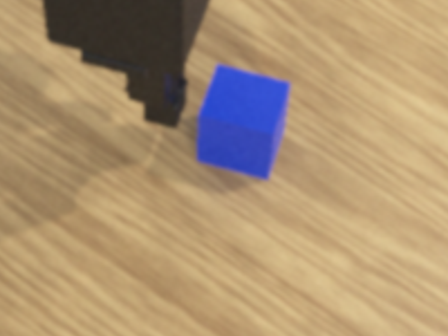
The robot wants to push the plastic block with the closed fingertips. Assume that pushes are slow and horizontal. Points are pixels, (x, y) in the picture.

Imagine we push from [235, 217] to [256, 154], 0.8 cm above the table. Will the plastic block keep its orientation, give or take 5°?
No
